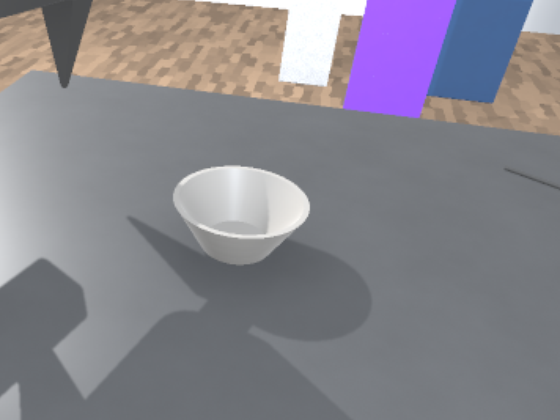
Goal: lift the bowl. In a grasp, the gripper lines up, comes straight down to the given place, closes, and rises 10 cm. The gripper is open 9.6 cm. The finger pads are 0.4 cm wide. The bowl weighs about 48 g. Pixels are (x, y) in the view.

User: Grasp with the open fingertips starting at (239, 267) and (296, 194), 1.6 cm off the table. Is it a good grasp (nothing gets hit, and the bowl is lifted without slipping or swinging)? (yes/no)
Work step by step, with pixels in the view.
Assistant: Way in: clear.
The fingers overlap it by 1.8 cm from their tips.
Width at the pads: 7.7 cm
Once gripped, the pads press on it about 20° from head-on.
Weight: about 48 g
Center of mass: (237, 223), 2.0 cm horizontally from the middle of where it's gripped
The pads can hold that.
Answer: yes
